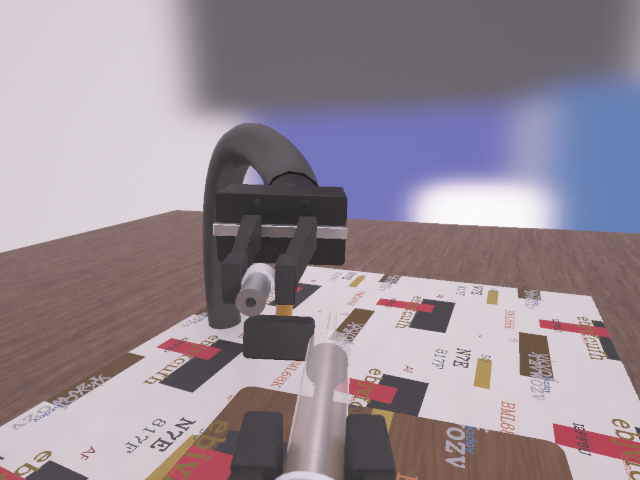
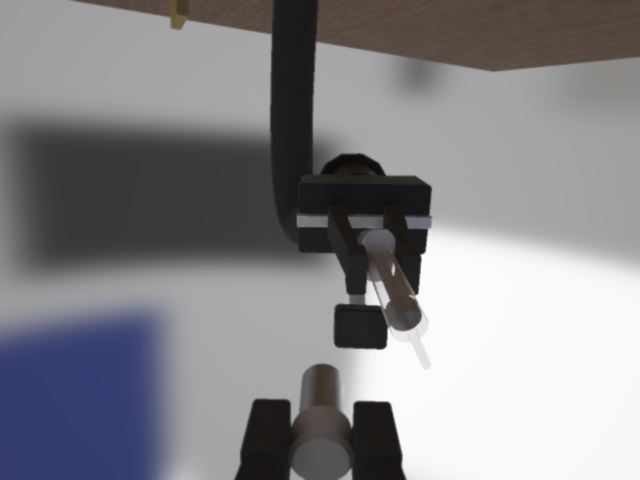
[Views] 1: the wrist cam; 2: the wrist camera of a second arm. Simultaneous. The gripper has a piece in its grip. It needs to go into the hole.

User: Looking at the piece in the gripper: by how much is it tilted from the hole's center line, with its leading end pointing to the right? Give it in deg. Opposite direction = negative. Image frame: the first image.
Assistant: 4
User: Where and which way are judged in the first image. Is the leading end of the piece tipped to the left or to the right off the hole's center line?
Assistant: Right
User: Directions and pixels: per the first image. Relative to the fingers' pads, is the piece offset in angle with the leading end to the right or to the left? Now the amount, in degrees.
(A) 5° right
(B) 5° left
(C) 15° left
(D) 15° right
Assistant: A
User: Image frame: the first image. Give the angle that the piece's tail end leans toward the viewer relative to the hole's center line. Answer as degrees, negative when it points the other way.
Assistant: -8
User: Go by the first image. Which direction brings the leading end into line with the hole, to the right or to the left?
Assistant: Left
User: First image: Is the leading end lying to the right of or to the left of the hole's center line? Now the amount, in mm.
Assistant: 34.2 mm right
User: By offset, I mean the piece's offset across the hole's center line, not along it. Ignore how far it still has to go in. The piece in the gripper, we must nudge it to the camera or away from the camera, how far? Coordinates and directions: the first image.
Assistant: Away from the camera, 6.3 mm.
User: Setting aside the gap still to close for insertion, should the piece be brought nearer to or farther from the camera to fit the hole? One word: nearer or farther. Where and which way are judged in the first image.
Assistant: farther
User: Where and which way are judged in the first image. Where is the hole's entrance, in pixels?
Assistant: (250, 302)
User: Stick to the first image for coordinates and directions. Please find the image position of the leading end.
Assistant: (333, 313)
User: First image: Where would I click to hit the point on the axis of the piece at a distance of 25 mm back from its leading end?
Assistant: (328, 354)
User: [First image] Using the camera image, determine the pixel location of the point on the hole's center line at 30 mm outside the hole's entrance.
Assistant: (236, 337)
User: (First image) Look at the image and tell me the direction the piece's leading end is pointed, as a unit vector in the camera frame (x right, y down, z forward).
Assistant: [0.10, -0.39, 0.92]
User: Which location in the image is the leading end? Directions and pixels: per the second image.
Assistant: (427, 366)
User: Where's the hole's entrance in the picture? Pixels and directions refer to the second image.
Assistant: (322, 381)
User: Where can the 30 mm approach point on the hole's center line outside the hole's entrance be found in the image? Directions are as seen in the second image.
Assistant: (323, 332)
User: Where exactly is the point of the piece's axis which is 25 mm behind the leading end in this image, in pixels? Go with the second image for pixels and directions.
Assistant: (407, 321)
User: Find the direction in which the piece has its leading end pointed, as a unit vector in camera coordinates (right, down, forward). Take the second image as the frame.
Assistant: [0.07, 0.42, -0.91]
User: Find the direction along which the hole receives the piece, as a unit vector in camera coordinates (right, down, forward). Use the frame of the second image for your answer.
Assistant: [-0.01, 0.29, -0.96]
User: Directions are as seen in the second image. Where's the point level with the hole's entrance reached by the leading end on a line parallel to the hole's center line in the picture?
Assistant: (435, 386)
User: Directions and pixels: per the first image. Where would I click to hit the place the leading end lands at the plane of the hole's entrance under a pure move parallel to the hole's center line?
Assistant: (332, 302)
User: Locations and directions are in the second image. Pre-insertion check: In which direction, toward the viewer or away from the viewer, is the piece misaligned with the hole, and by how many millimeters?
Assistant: Away from the viewer, 8.5 mm
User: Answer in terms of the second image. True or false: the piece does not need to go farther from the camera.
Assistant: True
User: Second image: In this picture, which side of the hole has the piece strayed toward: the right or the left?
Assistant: It has strayed toward the right.
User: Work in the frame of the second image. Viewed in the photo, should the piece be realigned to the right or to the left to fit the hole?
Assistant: Left
